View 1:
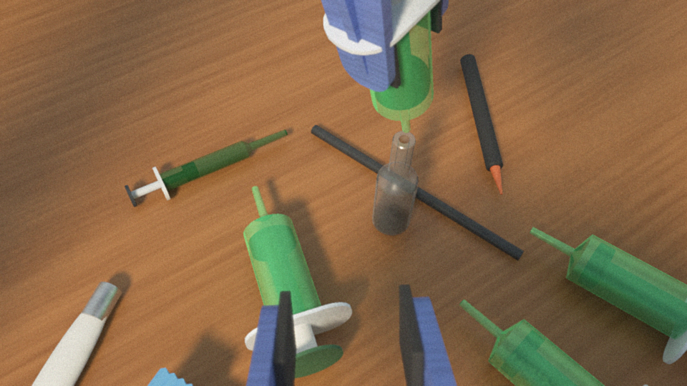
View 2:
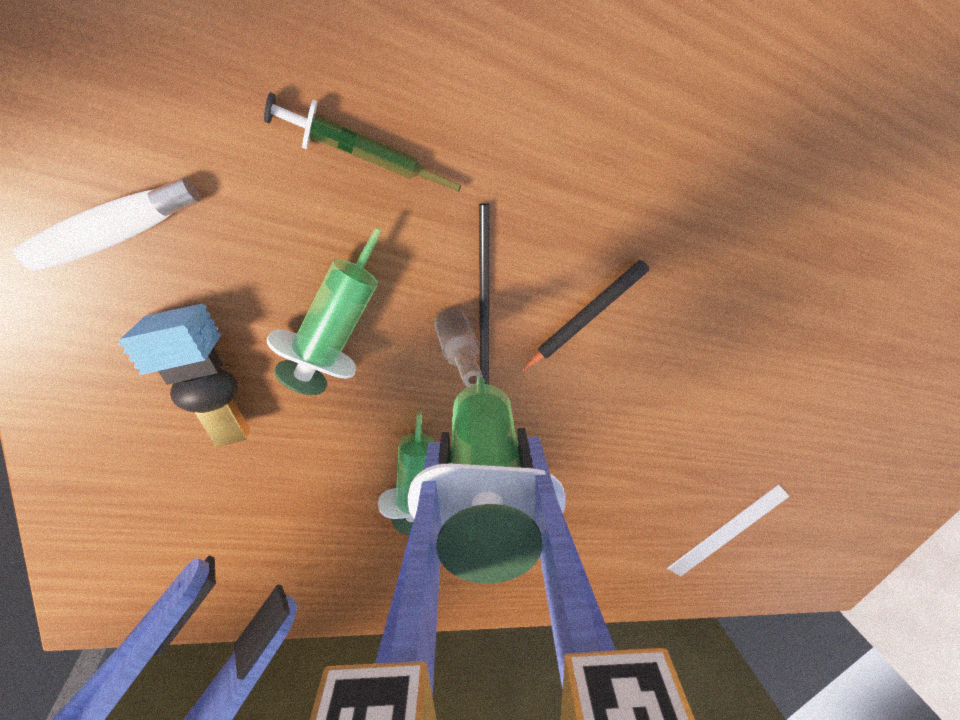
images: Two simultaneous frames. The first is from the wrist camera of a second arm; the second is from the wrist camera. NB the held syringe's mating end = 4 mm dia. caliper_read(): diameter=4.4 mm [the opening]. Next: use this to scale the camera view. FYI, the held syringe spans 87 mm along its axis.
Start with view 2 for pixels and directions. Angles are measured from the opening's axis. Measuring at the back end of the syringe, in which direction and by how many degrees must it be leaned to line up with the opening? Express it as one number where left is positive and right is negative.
-9.5°
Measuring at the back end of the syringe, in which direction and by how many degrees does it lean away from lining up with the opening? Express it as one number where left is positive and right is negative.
+9.5°
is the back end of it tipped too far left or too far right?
left
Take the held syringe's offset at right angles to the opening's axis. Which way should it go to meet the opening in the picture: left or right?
Left
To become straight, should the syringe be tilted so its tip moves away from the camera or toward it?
It should be tilted so its tip moves toward the camera.
